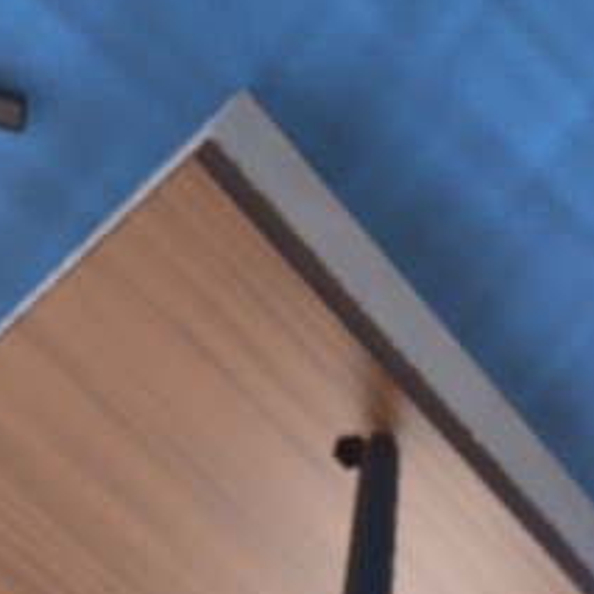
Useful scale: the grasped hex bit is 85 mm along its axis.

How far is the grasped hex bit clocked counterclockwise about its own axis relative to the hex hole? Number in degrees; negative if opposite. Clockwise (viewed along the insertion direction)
-19
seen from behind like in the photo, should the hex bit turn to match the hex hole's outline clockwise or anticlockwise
anticlockwise
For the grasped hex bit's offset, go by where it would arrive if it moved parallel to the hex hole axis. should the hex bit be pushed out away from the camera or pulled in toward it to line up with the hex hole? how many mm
pushed out away from the camera, 2.0 mm
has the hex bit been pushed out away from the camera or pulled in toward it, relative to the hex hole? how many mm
pulled in toward the camera, 2.0 mm
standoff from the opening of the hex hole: 2.2 mm
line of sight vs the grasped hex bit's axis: 21 degrees
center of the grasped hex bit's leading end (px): (381, 448)
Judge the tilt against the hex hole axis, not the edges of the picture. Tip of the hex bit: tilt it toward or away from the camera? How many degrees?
Toward, 3°
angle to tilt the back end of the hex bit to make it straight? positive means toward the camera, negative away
-3°
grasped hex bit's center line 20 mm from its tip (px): (375, 514)
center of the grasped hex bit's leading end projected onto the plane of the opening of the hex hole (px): (381, 441)
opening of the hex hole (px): (352, 451)
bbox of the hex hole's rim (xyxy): [332, 433, 372, 469]
